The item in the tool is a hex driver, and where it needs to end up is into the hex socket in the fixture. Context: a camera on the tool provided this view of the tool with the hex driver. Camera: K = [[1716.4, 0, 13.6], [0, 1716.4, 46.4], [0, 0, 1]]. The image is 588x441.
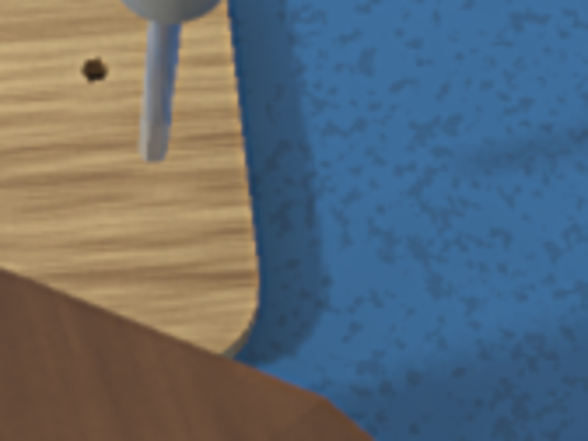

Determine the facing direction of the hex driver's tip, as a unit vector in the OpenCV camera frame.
[0.03, 0.50, 0.87]
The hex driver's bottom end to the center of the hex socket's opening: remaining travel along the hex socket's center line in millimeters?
19 mm
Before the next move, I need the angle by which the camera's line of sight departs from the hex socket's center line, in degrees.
28.8
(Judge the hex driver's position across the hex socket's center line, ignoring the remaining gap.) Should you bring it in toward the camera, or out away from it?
Out away from it
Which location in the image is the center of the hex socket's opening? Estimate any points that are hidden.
(95, 69)
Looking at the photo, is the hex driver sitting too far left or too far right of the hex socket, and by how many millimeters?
Too far right, 6 mm
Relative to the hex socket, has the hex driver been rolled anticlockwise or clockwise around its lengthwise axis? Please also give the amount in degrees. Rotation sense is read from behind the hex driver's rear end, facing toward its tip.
Can't tell exactly from this view: probably between 33.0 deg clockwise and 4.0 deg anticlockwise. A closer look or another angle would help.
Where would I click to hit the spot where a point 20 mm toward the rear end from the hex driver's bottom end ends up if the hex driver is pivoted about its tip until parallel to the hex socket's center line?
(145, 70)
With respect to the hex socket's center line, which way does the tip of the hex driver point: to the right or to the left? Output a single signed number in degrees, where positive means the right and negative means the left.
-4.6
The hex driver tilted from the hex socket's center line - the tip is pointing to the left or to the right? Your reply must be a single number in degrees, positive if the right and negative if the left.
-4.6
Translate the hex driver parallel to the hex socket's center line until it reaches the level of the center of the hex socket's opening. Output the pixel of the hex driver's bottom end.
(158, 217)
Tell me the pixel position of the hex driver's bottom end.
(152, 152)
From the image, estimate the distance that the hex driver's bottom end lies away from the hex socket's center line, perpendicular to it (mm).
23
